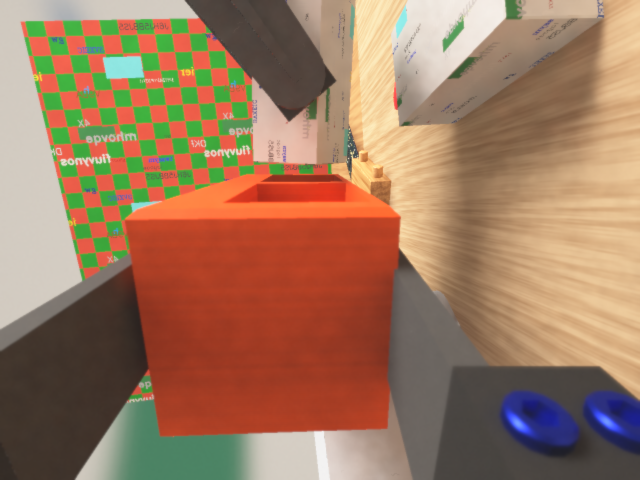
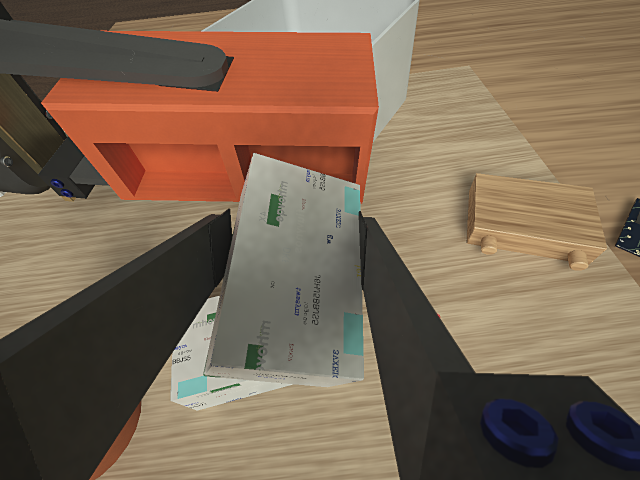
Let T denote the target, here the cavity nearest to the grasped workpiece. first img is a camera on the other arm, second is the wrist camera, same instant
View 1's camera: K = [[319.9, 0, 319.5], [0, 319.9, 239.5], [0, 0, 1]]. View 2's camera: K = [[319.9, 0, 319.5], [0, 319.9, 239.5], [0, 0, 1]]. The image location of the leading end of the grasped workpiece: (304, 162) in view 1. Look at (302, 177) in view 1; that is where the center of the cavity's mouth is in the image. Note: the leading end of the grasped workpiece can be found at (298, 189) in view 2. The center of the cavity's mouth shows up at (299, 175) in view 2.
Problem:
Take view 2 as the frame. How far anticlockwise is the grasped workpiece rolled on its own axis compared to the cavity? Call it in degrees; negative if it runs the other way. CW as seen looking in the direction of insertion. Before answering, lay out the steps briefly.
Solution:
Across its tip, its midline runs from (248, 175) to (344, 202)
Matched to the cavity, that would run from (248, 187) to (349, 190)
So it's rolled about 22° clockwise
Final answer: -22

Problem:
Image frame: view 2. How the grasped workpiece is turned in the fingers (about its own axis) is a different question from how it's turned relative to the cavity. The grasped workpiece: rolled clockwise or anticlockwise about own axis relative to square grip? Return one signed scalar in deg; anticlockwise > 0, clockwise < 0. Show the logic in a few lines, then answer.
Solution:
Across its tip, its midline runs from (248, 175) to (344, 202)
Square in the fingers, that would run from (248, 187) to (349, 190)
So it's rolled about 22° clockwise
Final answer: -22

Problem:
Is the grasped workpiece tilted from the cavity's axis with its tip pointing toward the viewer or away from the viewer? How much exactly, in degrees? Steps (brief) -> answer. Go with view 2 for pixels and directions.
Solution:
If it were straight, the grasped workpiece would be seen about 49° from end-on
It's seen about 51° from end-on
Its back end leans 51 - 49 = 2° away from the viewer, so its tip points toward the viewer
Final answer: Toward, 2 degrees

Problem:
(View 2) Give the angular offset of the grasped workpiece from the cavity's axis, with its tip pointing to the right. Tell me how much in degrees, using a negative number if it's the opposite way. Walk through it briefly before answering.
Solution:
Tip at (298, 189)
50 mm back along its center line: (287, 299)
If it were straight, that would be at (289, 297)
The difference has a component of 1.8 px to the left
At about 2.83 px/mm, that's 1.8 / 2.83 = 0.6 mm
Its back end leans asin(0.6 / 50) = 1° that way, so its tip points to the right
Final answer: 1
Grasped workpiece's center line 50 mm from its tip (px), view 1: (307, 42)
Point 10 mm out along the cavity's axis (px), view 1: (302, 155)
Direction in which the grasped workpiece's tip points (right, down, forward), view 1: [-0.04, 0.96, 0.27]
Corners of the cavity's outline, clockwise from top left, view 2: (233, 144), (360, 146), (353, 200), (249, 198)
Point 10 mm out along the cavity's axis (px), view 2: (297, 192)
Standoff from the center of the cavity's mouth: 7.0 mm
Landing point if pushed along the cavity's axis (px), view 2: (299, 177)
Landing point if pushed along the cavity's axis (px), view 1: (305, 177)

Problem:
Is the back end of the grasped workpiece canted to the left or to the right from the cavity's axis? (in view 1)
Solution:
Right
